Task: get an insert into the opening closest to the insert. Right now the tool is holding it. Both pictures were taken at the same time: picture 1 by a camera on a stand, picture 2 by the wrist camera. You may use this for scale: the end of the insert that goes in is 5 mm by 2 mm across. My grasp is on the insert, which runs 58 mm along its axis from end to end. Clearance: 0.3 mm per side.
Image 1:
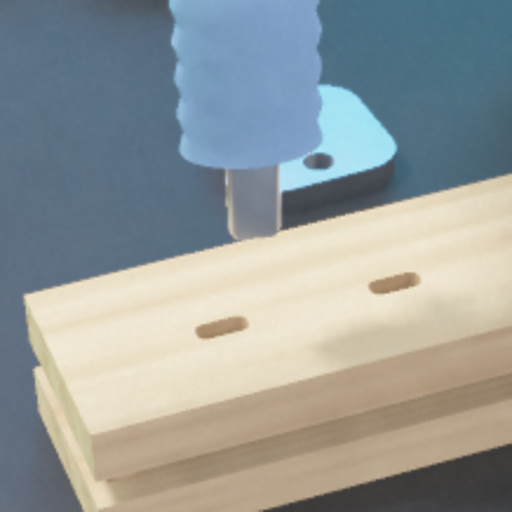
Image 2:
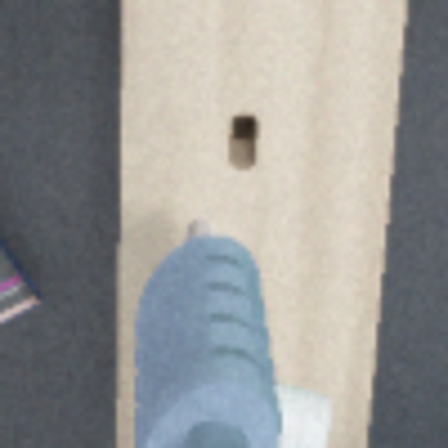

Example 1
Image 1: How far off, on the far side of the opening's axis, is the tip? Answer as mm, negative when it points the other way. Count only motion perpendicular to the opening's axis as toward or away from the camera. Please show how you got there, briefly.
Image 1: tip at [255, 234], opening at [221, 327]
Image 2: tip at [193, 241], opening at [243, 141]
Let g be the gap along the axis, d the offset away from image 1's camera, and s the offset to the right in image 1
s ≈ 3.6 mm
In image 1 it looks 8.7 mm out along the axis: 0.8 g + 0.61 d - 0.01 s = 8.7
In image 2 it looks -4.6 mm across the axis (right is positive): 0.91 d - 0.42 s = -4.6
Solving: g = 13.5 mm, d = -3.4 mm
=> -3.4

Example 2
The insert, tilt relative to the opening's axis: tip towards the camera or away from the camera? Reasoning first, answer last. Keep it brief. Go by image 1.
If it were straight, the insert would be seen about 55° from end-on
It's seen about 58° from end-on
Its rear end leans 58 - 55 = 3° away from the camera, so its tip points towards the camera
=> towards

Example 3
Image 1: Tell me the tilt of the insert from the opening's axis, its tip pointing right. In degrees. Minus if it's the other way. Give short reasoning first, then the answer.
Tip at [255, 234]
20 mm back along its center line: [246, 40]
If it were straight, that would be at [250, 44]
The difference has a component of 3.5 px left
At about 11.29 px/mm, that's 3.5 / 11.29 = 0.3 mm
Its rear end leans asin(0.3 / 20) = 1° that way, so its tip points right
=> 1

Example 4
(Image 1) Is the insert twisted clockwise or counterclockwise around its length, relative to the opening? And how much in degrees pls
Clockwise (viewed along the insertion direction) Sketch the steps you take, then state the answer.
Across its tip, its midline runs from [233, 236] to [276, 232]
Matched to the opening, that would run from [234, 239] to [275, 228]
So it's rolled about 15° clockwise
=> clockwise, 15 degrees
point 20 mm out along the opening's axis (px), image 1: [214, 157]
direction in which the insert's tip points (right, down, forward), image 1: [0.09, 0.70, 0.70]
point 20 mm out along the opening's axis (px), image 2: [252, 262]
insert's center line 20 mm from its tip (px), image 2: [204, 402]
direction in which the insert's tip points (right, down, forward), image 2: [0.01, -0.32, 0.95]
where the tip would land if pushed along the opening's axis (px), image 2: [194, 162]
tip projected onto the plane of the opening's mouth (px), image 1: [257, 346]

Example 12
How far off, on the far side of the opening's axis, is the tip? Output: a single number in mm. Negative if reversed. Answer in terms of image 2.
2.0
